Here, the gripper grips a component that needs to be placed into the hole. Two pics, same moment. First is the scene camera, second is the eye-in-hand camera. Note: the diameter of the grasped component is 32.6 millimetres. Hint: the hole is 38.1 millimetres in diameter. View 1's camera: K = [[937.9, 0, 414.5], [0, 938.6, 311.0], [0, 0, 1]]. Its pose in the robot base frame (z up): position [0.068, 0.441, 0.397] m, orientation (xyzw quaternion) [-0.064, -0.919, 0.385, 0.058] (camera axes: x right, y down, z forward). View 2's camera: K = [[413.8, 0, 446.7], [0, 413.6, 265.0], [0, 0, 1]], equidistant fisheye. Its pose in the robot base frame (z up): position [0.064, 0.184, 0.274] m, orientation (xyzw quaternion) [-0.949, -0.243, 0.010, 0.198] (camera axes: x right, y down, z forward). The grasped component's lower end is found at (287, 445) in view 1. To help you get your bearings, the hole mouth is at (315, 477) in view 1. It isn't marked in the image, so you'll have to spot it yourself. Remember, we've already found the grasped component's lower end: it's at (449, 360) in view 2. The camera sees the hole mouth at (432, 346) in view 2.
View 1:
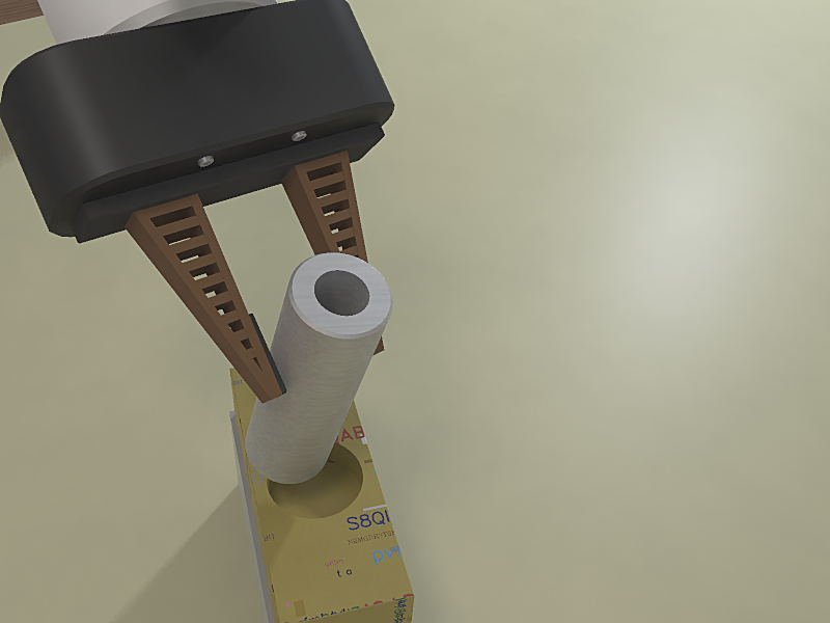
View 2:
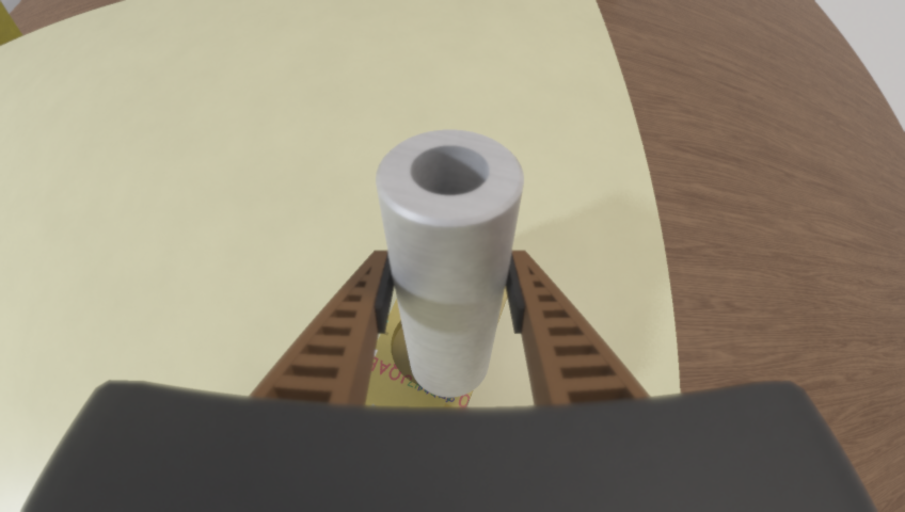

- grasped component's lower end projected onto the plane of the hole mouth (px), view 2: (446, 366)

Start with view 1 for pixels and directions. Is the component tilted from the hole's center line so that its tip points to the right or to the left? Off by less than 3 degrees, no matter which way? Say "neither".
left

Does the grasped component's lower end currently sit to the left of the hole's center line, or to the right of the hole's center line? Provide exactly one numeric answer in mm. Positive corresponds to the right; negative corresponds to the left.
-10.2

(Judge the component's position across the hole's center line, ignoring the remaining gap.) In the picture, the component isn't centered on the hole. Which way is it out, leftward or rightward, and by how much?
Leftward, 10.2 mm
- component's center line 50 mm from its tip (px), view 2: (449, 294)
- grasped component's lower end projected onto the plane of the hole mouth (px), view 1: (288, 469)
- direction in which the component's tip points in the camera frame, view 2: [0.00, 0.60, 0.80]

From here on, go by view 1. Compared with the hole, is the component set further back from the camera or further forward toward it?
Further back

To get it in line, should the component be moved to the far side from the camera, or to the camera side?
To the camera side, 4.6 mm.
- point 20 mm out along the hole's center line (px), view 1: (314, 446)
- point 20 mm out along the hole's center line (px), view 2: (434, 336)

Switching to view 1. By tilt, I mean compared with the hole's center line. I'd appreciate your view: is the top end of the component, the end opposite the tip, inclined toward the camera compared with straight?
Yes

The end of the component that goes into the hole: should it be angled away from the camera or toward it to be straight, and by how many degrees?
Toward the camera, 10°
